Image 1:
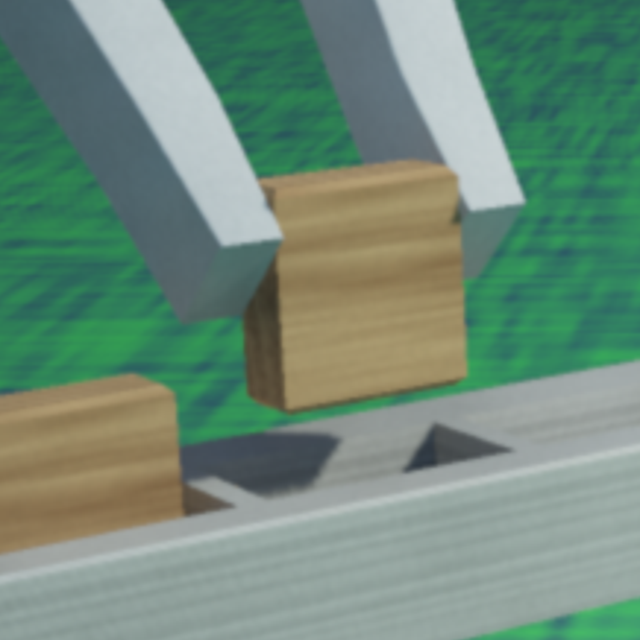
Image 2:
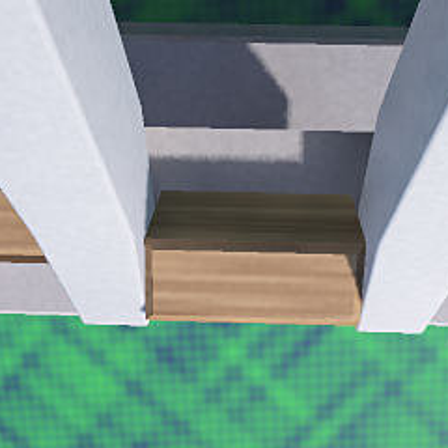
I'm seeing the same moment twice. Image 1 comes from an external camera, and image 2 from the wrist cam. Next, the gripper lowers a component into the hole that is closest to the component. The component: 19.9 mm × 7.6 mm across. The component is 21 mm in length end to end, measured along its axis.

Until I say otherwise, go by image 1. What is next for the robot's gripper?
It's lined up and straight, so guide it straight in.

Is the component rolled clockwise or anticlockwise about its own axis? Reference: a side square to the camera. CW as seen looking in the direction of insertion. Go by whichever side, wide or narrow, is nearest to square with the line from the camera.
Anticlockwise
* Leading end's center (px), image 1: [358, 394]
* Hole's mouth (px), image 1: [355, 459]
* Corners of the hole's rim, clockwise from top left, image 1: [192, 468], [434, 421], [517, 450], [268, 500]
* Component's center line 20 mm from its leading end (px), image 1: [347, 187]
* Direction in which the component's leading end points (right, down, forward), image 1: [0.03, 0.96, 0.28]
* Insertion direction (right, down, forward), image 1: [0.03, 0.96, 0.28]
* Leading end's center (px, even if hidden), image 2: [255, 227]
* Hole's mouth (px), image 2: [256, 201]
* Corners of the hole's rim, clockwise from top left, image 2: [132, 126], [386, 132], [374, 272], [135, 265]
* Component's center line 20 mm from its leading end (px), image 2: [253, 281]
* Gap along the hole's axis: 7 mm
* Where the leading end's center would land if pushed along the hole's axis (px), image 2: [255, 212]
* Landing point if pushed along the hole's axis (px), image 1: [361, 461]
